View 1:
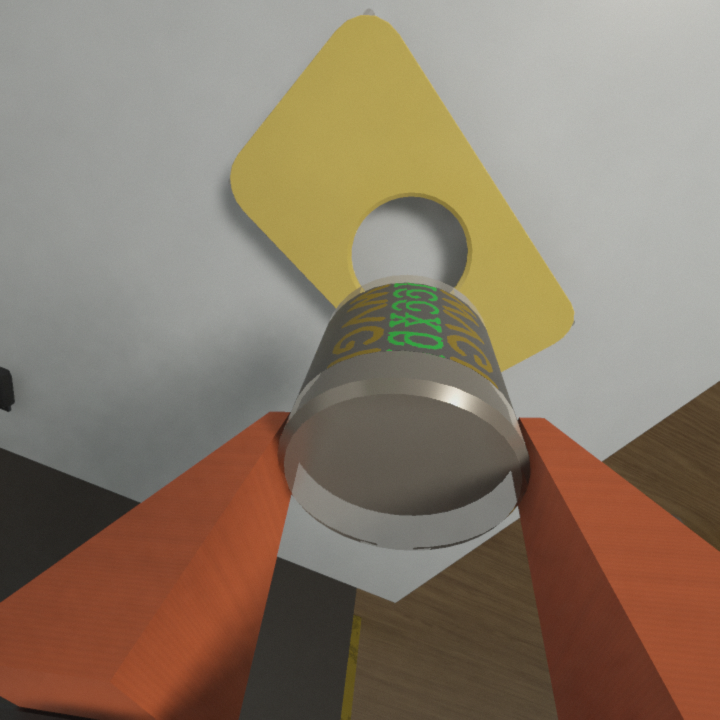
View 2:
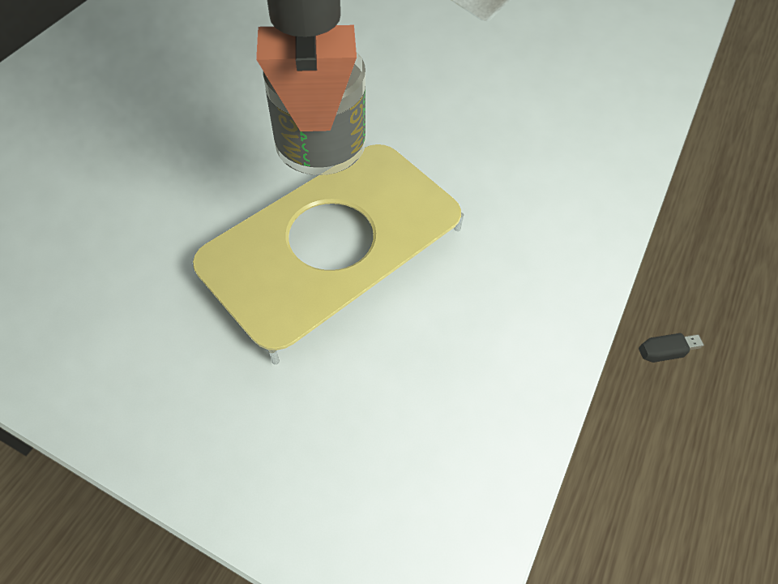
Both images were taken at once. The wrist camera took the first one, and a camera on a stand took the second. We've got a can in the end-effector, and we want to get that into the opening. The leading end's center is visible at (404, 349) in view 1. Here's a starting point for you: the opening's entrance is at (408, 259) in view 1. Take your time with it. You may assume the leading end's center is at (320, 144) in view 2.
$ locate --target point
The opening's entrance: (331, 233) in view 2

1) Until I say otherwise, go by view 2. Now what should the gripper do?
It's lined up and straight, so guide it straight in.
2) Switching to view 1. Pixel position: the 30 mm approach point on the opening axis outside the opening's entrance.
(407, 281)
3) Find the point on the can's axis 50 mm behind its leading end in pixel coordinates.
(398, 470)
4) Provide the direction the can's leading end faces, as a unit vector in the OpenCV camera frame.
[0.12, -0.55, 0.83]
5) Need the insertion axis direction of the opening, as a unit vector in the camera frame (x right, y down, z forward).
[0.12, -0.55, 0.83]
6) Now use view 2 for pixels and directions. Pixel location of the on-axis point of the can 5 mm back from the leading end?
(320, 137)
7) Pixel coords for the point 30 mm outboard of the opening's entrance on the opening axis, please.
(328, 205)
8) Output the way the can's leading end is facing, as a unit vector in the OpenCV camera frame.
[-0.04, 0.53, 0.85]
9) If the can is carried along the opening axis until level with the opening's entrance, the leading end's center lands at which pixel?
(328, 233)
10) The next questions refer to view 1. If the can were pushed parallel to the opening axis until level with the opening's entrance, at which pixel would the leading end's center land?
(408, 263)
